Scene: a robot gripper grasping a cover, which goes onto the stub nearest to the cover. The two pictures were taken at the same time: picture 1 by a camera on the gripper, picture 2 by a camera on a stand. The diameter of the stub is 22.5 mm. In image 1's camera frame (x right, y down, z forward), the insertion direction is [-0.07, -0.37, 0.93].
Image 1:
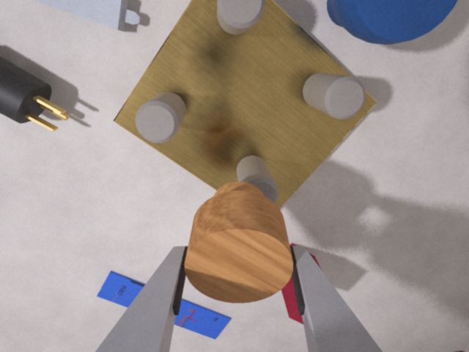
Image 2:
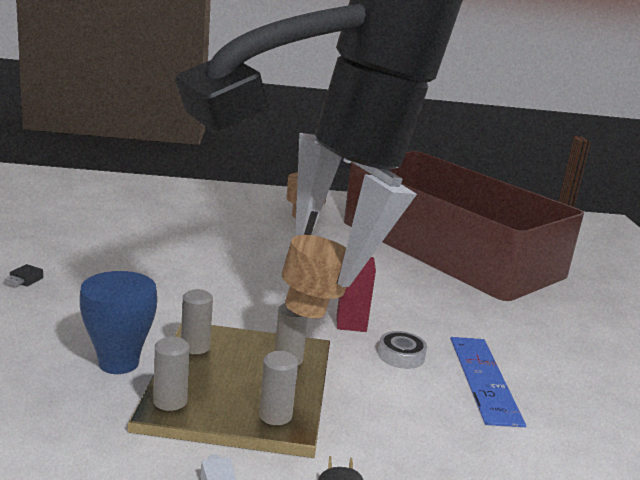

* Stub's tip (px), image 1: (260, 196)
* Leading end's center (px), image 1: (238, 203)
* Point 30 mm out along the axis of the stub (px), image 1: (269, 223)
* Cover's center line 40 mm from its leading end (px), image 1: (238, 256)
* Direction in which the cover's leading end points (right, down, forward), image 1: [0.00, -0.52, 0.85]
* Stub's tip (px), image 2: (293, 307)
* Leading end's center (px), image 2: (305, 307)
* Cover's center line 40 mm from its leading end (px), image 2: (320, 258)
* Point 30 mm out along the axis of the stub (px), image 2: (297, 270)
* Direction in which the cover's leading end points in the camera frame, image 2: [-0.28, 0.90, 0.34]
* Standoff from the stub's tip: 6.2 mm
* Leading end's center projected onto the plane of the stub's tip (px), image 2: (304, 315)
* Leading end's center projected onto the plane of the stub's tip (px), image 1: (238, 198)

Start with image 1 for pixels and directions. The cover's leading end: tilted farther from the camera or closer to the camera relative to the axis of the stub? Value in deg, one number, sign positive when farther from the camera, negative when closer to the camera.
-9

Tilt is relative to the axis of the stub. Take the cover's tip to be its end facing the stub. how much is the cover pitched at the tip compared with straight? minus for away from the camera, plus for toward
+9°

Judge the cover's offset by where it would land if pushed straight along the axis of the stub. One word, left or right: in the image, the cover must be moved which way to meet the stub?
right

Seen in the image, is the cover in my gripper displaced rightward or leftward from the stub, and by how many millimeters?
Leftward, 13.2 mm

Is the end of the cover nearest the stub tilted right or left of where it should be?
right

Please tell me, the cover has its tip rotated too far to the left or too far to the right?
Too far to the right.

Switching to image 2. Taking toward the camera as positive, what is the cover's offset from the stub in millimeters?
10.5 mm

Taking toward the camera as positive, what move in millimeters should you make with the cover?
-10.5 mm
